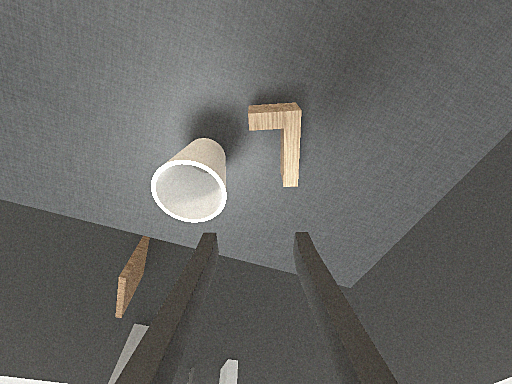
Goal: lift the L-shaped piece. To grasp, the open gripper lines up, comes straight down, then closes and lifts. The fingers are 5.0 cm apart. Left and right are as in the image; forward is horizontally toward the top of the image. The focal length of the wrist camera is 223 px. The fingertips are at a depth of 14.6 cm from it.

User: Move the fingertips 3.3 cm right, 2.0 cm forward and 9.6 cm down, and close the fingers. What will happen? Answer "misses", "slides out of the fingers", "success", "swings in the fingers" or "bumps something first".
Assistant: success

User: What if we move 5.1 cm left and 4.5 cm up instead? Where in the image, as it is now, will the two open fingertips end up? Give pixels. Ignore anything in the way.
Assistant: (98, 311) and (201, 311)

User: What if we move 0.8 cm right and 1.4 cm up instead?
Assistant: (227, 259) and (310, 259)
